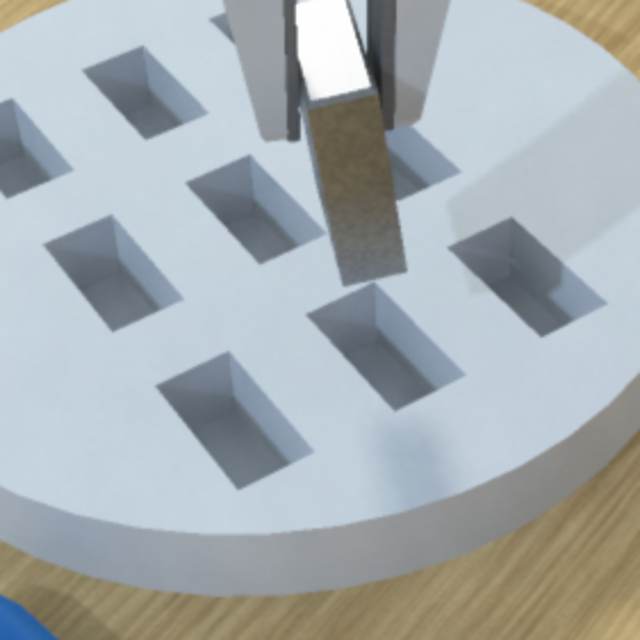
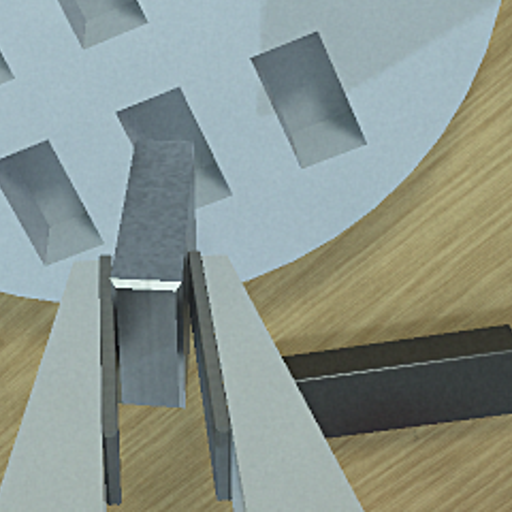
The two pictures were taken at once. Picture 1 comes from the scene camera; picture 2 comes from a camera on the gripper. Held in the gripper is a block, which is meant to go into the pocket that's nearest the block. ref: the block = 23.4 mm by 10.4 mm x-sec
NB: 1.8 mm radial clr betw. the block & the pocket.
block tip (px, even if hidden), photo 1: (361, 231)
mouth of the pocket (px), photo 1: (384, 344)
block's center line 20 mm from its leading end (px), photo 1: (344, 140)
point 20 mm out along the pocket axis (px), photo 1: (381, 255)
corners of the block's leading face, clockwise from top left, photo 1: (323, 192), (374, 180), (401, 273), (347, 285)
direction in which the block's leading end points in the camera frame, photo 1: [0.16, 0.67, 0.73]
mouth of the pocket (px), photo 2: (174, 154)
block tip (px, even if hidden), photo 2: (166, 193)
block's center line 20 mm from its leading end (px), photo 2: (158, 265)
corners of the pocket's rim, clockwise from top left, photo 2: (115, 112), (179, 86), (232, 195), (170, 218)
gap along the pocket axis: 21.5 mm
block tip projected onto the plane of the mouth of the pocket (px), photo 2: (163, 134)
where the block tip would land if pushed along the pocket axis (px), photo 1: (365, 327)
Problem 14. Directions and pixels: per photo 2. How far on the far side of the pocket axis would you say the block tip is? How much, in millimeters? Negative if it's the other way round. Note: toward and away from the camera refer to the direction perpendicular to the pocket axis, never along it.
-4.7
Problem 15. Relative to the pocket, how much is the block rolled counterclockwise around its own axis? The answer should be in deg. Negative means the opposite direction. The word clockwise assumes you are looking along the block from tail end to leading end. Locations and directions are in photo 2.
-22
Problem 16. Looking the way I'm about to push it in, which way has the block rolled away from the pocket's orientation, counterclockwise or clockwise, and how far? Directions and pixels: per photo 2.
Clockwise, 22°.
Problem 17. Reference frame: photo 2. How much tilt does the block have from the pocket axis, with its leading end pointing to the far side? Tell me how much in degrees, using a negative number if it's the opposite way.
-2
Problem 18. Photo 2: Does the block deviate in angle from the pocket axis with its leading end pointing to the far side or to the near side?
near side
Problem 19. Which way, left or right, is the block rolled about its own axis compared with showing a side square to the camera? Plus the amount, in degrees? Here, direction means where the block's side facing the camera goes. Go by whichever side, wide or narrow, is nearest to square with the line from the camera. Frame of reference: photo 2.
7° left
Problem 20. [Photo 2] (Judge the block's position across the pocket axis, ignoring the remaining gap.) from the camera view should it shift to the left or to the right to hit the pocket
to the right
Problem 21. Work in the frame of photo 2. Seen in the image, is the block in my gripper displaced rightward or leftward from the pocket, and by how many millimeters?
Leftward, 2.1 mm
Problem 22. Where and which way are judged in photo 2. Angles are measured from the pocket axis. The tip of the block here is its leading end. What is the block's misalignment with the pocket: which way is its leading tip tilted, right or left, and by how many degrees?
Right, 6 degrees
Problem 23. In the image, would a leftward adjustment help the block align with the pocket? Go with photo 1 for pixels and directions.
No
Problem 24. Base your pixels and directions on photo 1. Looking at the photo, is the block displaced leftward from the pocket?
Yes
